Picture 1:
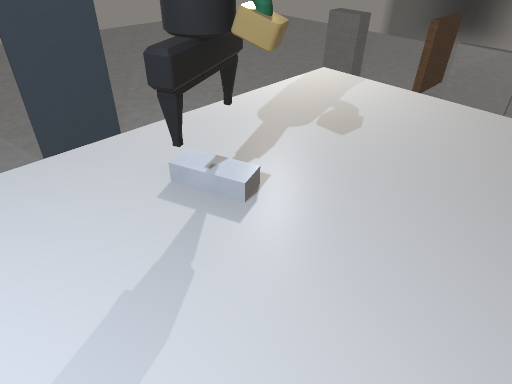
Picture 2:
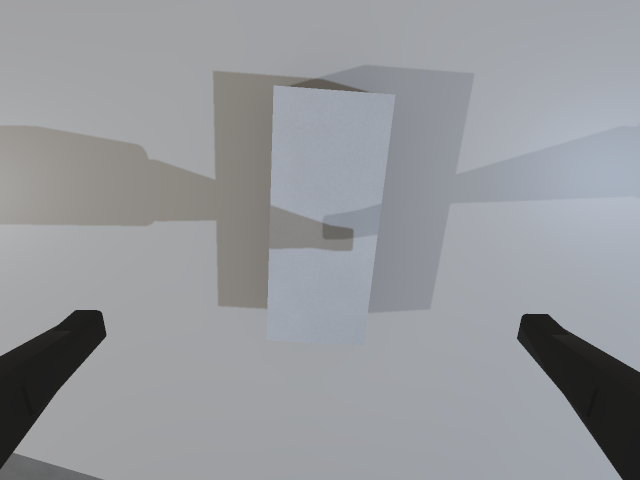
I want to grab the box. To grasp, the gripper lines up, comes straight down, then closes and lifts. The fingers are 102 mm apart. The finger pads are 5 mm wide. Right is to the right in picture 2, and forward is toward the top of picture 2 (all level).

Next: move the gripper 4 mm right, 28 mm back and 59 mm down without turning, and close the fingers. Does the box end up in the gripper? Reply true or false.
true

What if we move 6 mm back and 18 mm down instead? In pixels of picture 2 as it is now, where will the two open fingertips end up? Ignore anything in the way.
[140, 308] and [485, 311]

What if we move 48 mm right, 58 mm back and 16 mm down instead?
[304, 446] and [605, 447]

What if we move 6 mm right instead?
[128, 323] and [540, 326]

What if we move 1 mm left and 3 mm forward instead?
[100, 313] and [517, 316]
